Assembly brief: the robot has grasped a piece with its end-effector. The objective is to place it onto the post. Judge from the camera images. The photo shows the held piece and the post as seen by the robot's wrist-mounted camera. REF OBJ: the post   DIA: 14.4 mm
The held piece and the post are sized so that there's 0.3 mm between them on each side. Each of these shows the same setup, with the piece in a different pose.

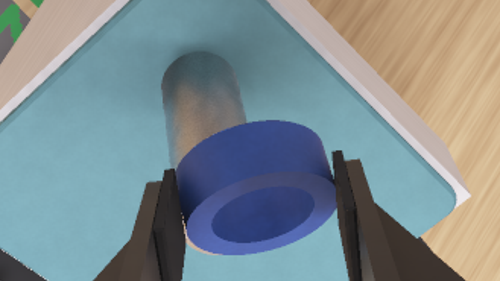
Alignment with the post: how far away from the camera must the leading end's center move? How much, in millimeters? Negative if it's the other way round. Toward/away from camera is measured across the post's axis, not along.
13.4
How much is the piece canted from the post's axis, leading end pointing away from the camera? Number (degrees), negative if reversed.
-25
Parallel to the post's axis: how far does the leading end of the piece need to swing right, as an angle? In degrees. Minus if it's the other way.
3
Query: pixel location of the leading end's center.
[249, 164]
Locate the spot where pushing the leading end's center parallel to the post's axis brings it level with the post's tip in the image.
[245, 147]

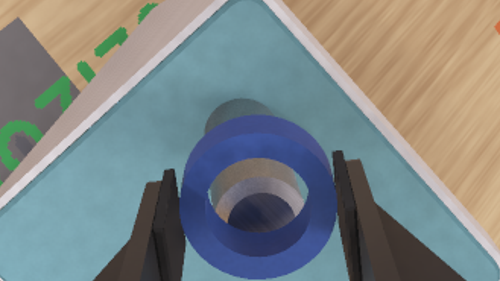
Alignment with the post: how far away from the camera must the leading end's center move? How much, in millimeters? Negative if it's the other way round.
7.5
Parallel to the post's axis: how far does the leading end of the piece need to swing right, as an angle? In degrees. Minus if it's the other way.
-4
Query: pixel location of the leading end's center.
[258, 186]
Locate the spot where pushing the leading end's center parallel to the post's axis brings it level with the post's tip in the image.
[256, 179]

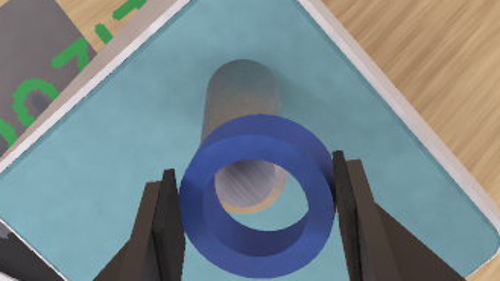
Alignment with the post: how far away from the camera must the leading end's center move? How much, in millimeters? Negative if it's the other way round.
2.9
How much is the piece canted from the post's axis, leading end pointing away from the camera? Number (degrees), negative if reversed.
-2
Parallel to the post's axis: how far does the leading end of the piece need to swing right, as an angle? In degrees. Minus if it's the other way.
-10
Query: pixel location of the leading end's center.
[264, 184]
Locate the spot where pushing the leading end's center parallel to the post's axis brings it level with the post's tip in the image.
[263, 158]

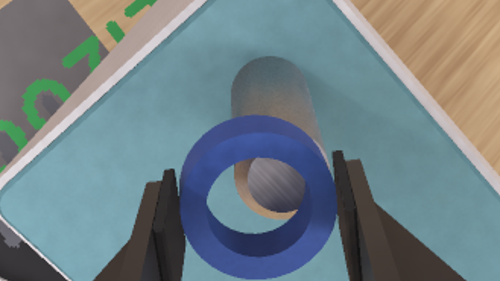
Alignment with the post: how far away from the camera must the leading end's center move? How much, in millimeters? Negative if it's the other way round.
-0.3
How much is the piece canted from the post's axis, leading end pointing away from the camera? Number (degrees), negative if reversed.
0
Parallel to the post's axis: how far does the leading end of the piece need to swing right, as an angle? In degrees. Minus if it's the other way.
3
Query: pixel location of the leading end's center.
[254, 186]
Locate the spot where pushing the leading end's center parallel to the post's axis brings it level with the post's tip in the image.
[254, 185]

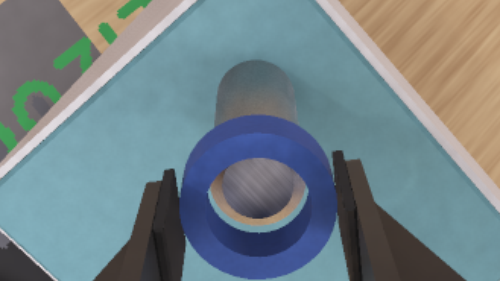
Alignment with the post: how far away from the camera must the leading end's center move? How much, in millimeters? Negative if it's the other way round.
0.0
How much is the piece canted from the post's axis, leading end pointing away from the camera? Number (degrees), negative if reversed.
0
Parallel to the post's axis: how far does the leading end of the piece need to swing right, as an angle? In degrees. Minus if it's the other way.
0
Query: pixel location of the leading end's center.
[258, 186]
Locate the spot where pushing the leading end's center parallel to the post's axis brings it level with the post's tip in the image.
[258, 185]

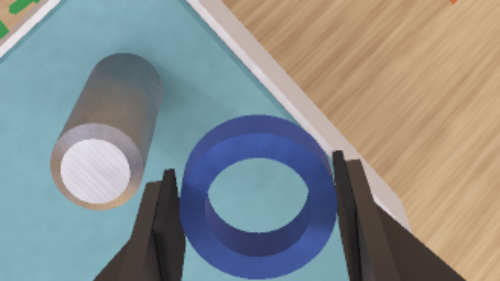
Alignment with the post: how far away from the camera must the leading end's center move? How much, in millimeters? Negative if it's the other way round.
5.6
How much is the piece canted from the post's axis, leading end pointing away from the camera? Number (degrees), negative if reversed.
0
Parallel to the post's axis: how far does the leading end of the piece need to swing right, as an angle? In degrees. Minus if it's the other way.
0
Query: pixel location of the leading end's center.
[258, 186]
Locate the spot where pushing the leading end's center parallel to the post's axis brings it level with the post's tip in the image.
[257, 165]

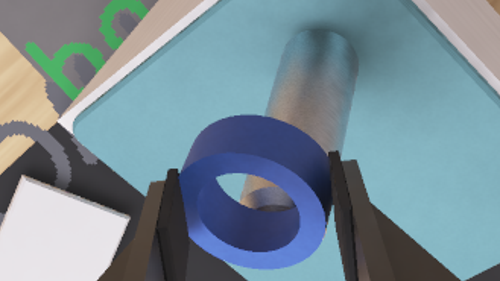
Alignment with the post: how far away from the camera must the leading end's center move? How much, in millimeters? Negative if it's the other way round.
11.6
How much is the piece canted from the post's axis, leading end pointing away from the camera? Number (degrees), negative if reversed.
-1
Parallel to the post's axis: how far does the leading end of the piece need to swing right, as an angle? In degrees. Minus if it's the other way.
-3
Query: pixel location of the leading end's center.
[262, 174]
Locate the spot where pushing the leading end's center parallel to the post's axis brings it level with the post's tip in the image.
[264, 168]

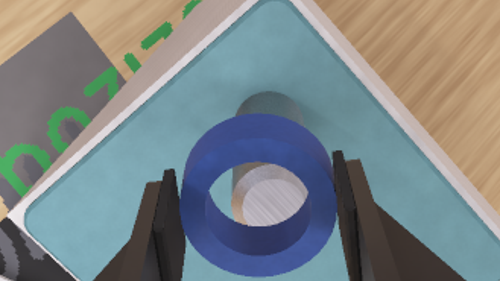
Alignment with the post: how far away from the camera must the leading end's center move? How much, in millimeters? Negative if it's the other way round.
12.3
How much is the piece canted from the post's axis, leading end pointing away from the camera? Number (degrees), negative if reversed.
-6
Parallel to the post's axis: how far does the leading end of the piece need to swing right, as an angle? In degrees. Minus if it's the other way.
-1
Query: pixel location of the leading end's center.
[259, 182]
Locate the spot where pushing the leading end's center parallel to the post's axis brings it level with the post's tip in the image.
[257, 139]
